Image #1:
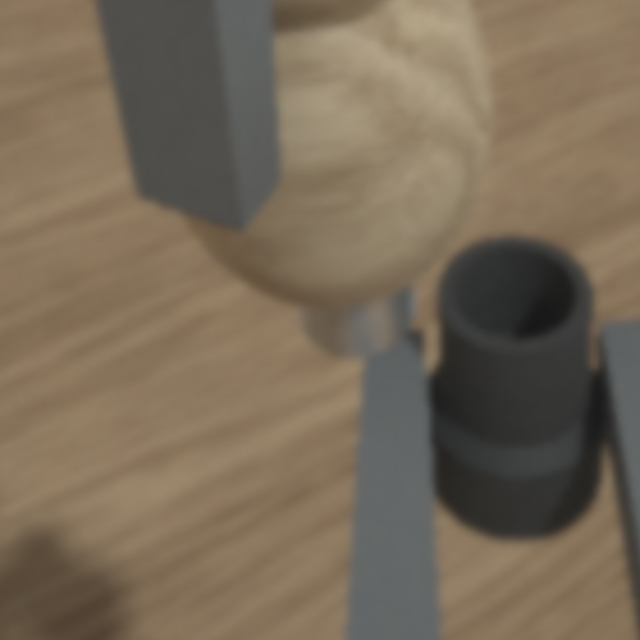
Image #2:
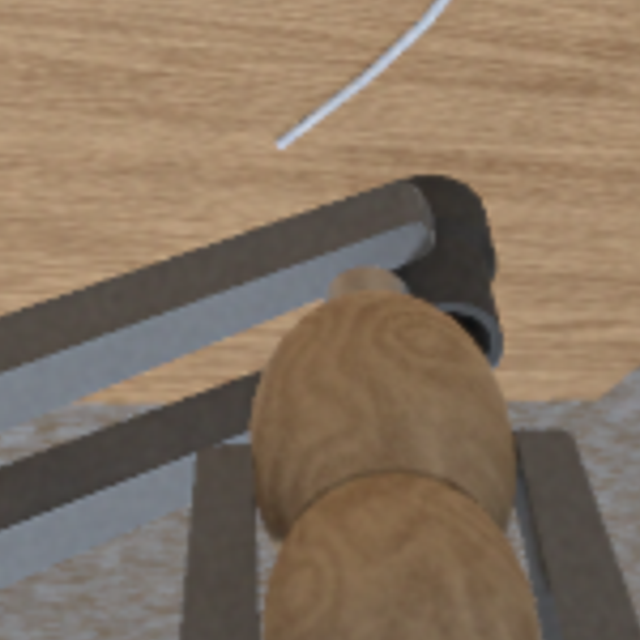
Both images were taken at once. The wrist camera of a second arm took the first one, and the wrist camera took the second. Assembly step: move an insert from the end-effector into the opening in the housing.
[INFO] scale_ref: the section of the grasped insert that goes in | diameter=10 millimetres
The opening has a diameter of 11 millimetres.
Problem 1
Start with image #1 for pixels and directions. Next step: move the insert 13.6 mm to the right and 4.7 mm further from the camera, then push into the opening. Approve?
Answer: No. Swing the insert's rear end 5 degrees to the right, pivoting on its leading end. Then make that move, and push it straight in.
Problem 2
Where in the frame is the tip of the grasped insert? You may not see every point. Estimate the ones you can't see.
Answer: (358, 314)
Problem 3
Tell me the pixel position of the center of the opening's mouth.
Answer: (515, 291)
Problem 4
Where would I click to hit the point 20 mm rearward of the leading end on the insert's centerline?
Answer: (325, 130)
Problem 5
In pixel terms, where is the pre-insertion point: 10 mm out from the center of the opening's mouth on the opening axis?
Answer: (515, 206)
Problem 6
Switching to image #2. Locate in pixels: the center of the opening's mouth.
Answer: (446, 345)
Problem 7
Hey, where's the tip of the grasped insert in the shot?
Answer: (365, 299)
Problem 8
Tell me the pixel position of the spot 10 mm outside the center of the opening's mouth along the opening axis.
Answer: (458, 409)
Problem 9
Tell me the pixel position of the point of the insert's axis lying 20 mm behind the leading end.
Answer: (378, 423)
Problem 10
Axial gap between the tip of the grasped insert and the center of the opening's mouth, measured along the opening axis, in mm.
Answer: 2.4 mm
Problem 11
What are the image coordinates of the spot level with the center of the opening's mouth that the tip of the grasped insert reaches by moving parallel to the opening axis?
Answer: (364, 284)
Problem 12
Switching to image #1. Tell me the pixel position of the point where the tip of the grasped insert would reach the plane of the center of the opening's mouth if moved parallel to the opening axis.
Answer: (360, 335)
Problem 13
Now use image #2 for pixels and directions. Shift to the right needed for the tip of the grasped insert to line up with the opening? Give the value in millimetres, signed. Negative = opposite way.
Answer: 8.6
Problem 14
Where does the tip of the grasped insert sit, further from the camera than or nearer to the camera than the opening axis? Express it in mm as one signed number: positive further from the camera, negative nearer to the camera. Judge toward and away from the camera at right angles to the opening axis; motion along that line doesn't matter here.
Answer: -11.6
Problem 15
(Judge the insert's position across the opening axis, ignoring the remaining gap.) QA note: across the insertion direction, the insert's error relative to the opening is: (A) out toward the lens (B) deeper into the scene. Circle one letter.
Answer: A
